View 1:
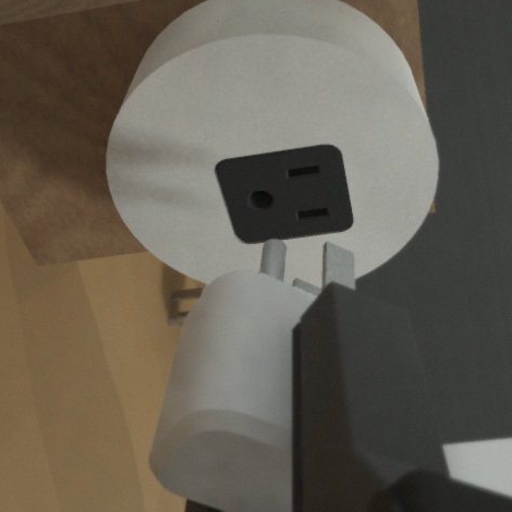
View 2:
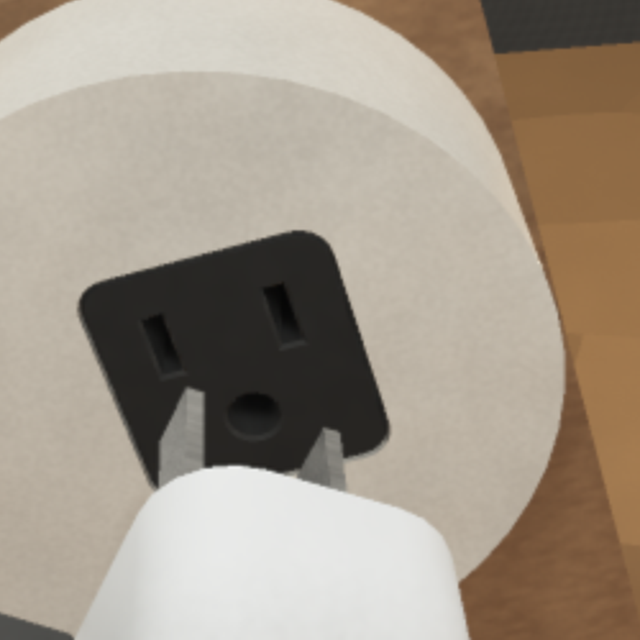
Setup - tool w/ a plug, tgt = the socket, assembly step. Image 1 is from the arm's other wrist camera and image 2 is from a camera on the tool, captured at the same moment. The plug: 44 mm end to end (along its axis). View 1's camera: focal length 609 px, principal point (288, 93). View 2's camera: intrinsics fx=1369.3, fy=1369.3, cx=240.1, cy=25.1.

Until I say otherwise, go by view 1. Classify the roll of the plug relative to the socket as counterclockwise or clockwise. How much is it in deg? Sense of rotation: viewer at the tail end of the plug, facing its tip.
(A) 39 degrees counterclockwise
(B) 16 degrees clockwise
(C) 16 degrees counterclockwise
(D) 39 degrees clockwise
D
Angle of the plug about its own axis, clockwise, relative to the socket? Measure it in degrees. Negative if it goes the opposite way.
+39
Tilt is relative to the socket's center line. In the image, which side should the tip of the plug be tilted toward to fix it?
Left
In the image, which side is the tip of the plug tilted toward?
Right
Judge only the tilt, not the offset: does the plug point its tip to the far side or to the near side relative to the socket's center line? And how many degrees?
1 degree to the near side
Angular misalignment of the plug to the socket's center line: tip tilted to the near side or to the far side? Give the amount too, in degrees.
1 degree to the near side
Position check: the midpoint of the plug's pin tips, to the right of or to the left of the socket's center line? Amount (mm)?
3.2 mm right
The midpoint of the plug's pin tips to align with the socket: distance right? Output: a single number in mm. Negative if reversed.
-3.2
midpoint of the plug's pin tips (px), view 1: (300, 256)
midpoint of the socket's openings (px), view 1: (285, 197)
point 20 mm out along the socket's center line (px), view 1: (285, 263)
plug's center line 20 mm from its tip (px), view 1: (294, 343)
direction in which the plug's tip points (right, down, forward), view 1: [0.07, -0.54, 0.84]
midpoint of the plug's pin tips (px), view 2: (227, 474)
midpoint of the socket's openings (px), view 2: (237, 372)
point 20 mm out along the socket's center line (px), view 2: (236, 512)
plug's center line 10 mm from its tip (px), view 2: (230, 565)
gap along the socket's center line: 18.7 mm
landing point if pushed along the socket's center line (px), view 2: (229, 347)
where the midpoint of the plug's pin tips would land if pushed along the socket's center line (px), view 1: (299, 195)
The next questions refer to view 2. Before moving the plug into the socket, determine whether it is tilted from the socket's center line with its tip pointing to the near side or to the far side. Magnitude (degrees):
4 degrees to the near side
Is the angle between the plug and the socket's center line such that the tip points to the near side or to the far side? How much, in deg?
4 degrees to the near side
